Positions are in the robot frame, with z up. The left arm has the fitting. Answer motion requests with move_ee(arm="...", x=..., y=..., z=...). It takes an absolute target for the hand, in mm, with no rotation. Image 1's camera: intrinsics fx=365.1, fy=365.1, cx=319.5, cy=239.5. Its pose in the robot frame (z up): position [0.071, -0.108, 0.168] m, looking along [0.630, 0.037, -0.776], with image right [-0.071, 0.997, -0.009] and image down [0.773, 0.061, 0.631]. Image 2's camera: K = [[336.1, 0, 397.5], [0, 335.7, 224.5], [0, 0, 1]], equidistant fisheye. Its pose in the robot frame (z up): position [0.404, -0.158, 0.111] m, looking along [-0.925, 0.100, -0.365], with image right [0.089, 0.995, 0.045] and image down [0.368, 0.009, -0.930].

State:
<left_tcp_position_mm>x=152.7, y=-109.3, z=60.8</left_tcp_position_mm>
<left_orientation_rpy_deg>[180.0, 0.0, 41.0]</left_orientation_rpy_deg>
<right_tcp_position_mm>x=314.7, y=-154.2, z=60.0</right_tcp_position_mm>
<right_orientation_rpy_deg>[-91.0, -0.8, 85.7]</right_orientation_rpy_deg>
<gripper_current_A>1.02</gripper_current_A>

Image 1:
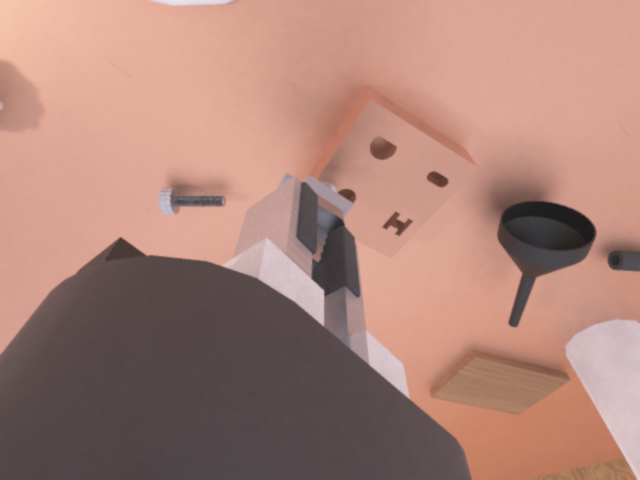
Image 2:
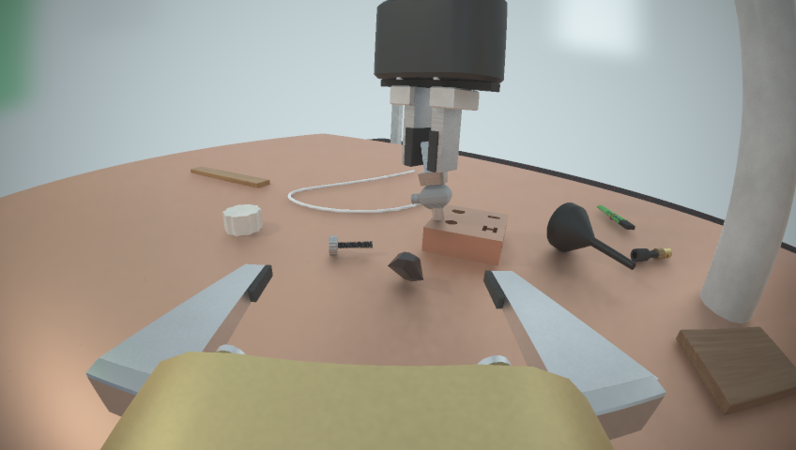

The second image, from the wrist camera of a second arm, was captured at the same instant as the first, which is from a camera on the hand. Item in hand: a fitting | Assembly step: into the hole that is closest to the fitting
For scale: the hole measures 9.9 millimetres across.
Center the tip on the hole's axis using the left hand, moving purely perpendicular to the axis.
move_ee(arm="left", x=156.2, y=-99.6, z=60.8)
